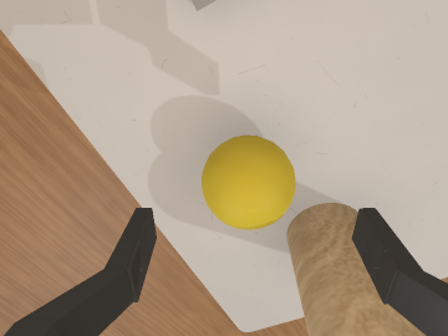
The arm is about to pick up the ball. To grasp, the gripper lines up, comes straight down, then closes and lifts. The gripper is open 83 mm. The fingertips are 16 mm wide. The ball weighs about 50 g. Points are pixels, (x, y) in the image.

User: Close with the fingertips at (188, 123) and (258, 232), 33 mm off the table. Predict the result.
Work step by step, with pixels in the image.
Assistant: Way in: clear.
The fingers overlap it by 21 mm from their tips.
Width at the pads: 51 mm
Once gripped, the pads press on it about 10° from head-on.
Weight: about 50 g
Center of mass: (248, 181), 10 mm horizontally from the middle of where it's gripped
The pads can hold that.
Answer: It's held firmly, and lifts cleanly.
